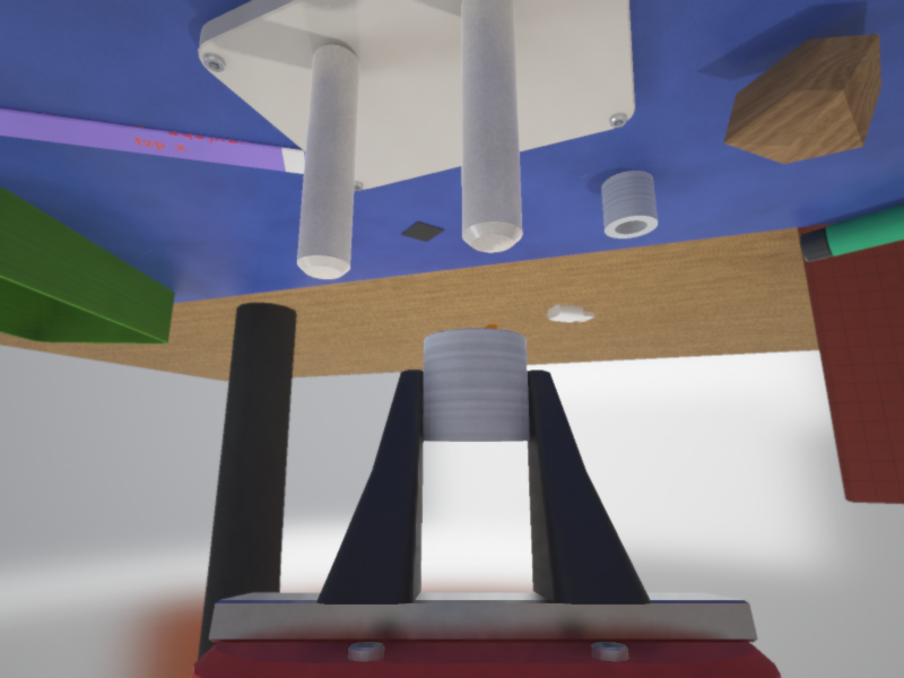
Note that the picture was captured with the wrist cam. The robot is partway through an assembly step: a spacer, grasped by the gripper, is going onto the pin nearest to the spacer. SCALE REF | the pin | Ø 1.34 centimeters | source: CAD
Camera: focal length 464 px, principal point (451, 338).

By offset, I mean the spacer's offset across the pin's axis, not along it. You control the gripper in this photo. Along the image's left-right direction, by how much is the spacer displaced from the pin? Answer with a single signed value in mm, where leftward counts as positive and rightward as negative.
+4 mm

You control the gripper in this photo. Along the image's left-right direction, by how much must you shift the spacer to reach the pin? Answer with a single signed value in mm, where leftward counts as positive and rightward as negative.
-4 mm

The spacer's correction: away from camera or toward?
Toward the camera.
